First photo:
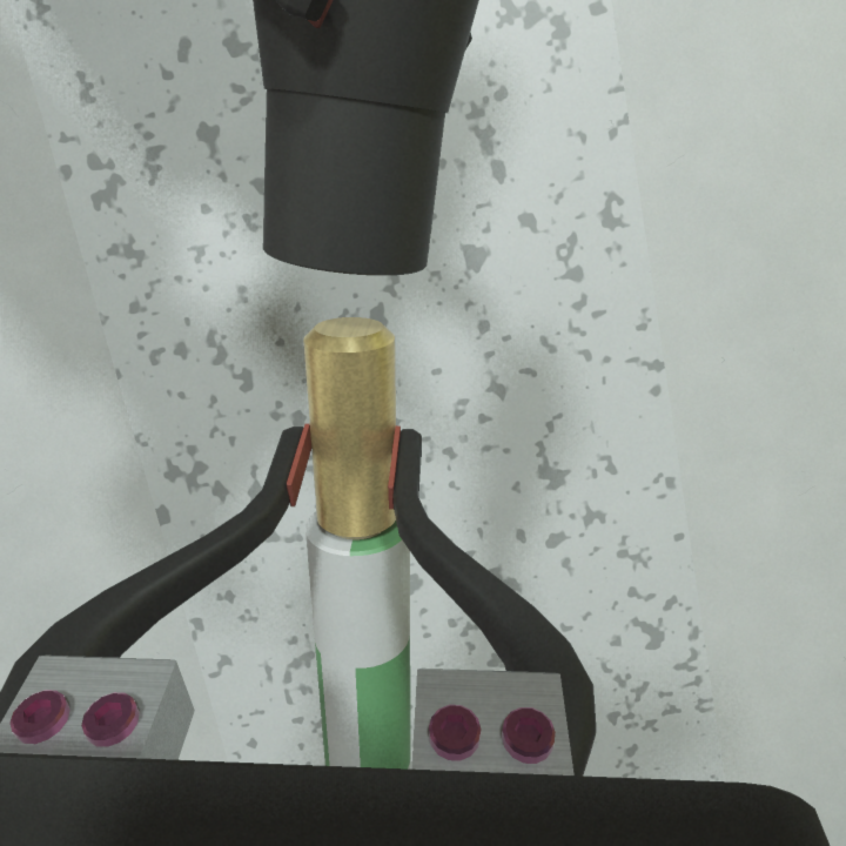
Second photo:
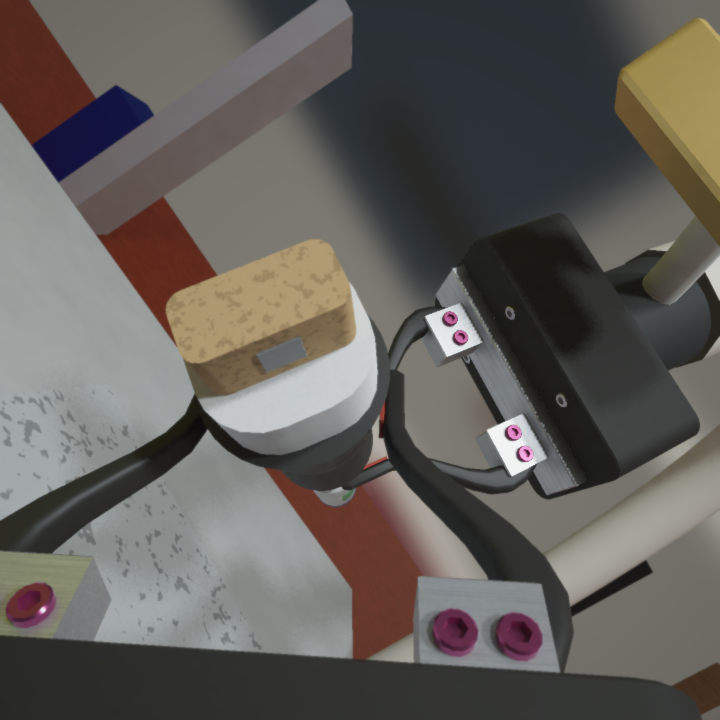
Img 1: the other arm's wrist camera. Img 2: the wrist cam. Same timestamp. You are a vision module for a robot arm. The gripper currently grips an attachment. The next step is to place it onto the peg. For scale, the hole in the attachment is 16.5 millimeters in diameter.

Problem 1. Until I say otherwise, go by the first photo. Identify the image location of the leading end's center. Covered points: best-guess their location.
(346, 256)
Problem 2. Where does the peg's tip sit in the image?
(349, 326)
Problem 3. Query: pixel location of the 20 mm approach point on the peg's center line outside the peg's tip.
(343, 208)
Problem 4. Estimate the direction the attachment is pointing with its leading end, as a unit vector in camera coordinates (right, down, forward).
[-0.12, 0.91, 0.40]
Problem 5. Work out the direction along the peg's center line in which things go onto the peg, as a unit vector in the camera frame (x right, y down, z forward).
[0.00, 0.91, 0.42]
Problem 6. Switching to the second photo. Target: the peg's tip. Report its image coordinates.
(324, 446)
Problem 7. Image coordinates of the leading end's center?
(322, 440)
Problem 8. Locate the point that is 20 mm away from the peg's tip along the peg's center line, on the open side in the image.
(321, 435)
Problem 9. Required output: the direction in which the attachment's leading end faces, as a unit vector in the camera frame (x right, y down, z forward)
[0.05, 0.38, 0.92]
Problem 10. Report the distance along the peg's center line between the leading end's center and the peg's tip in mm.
12 mm
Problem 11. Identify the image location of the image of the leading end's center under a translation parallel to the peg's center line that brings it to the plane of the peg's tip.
(324, 446)
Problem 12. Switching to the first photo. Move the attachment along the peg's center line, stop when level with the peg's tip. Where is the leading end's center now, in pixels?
(349, 326)
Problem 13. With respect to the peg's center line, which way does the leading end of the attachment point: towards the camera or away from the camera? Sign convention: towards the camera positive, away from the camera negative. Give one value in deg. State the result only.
0
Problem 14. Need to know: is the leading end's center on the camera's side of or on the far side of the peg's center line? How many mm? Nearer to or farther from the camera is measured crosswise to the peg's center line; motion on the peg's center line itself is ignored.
0 mm
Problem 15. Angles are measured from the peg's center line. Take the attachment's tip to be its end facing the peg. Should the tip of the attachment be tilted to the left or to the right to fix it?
The tip should be tilted to the right.
